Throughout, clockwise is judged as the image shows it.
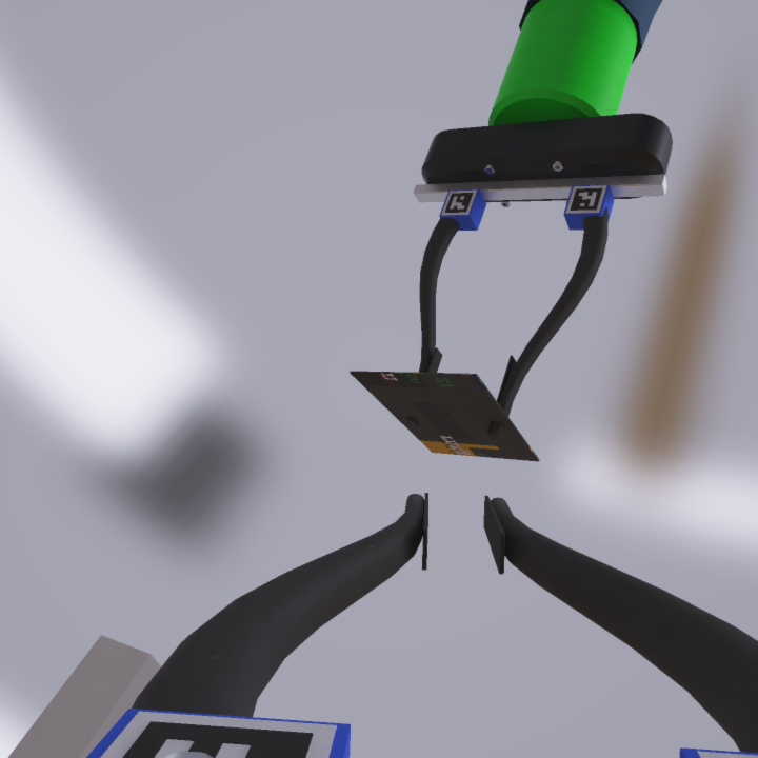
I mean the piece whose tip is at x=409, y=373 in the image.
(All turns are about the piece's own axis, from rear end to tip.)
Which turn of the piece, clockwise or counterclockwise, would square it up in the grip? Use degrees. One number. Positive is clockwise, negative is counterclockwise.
6
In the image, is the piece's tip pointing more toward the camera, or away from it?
Toward
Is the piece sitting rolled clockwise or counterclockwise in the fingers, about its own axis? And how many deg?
Counterclockwise, 6°
